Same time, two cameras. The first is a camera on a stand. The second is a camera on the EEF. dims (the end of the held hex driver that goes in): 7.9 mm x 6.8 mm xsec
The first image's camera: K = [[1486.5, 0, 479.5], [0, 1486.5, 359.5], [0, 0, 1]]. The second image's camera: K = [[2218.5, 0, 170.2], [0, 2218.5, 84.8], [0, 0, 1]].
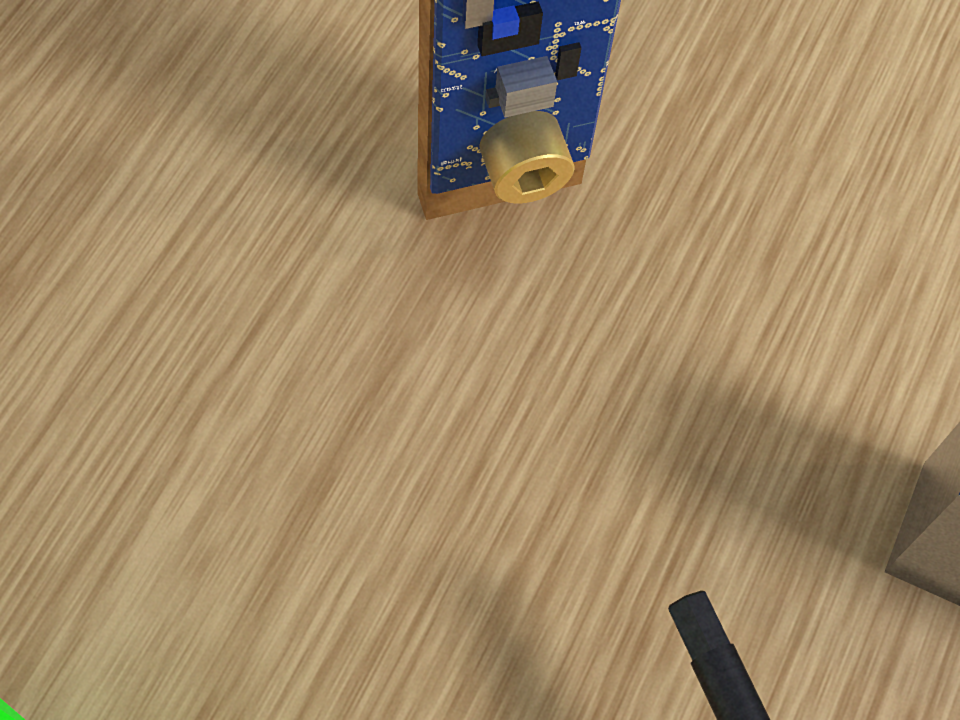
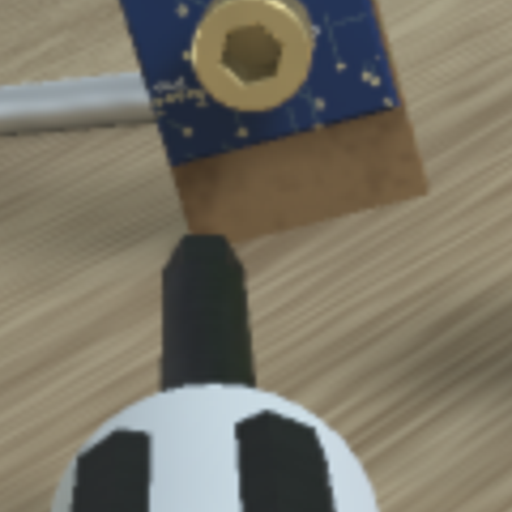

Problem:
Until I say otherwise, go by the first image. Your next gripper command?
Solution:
Swing the held hex driver's back end 5.5 degrees left, pivoting on its leading end. Roll it 16.3 degrees counterclockwise, as seen from its back end. Shift the held hex driver 1.5 mm toward the camera. Then push it straight in.

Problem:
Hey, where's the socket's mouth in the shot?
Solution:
[535, 180]

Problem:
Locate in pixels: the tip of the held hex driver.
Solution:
[686, 599]

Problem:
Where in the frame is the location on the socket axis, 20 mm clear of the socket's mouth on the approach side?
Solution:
[567, 269]

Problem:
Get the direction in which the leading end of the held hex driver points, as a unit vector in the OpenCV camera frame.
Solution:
[-0.38, -0.84, 0.39]

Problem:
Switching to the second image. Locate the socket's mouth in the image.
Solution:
[251, 54]

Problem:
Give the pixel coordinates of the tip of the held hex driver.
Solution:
[203, 267]

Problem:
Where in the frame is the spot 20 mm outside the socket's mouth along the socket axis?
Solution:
[241, 91]

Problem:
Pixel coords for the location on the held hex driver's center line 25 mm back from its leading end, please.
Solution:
[206, 350]

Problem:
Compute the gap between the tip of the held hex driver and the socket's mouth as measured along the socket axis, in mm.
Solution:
84.8

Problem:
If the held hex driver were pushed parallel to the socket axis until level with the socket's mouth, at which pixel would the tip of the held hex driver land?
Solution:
[255, 65]

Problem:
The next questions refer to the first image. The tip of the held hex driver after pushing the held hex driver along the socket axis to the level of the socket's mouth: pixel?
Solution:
[535, 185]

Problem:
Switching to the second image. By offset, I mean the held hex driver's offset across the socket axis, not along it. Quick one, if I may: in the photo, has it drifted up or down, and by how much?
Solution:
Down, 1.4 mm

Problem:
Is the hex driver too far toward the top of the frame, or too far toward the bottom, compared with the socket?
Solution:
Too far toward the bottom
